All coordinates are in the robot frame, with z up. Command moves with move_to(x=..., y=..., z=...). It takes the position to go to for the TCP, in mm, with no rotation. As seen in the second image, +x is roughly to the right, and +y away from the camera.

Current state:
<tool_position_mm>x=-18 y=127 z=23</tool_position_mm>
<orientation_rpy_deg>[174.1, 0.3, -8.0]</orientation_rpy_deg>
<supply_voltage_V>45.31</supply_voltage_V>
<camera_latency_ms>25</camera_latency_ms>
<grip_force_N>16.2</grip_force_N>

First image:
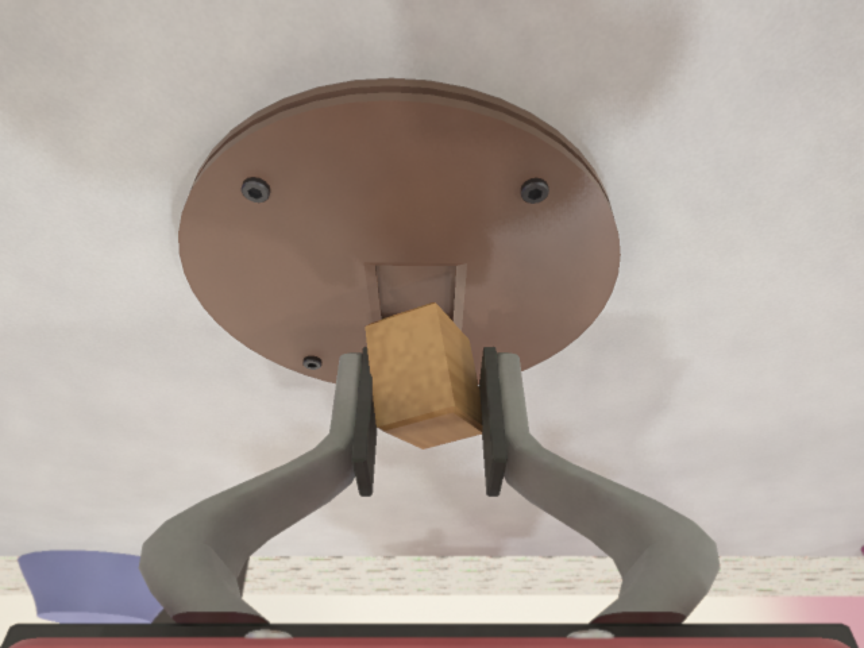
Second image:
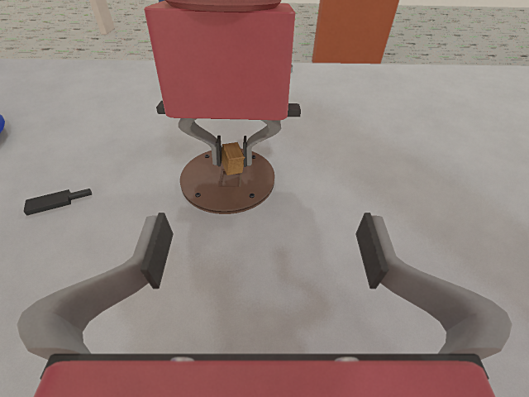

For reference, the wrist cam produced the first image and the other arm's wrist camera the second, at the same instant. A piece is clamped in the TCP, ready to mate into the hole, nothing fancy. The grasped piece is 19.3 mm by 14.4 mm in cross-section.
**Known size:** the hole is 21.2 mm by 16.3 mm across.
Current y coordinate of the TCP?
127 mm
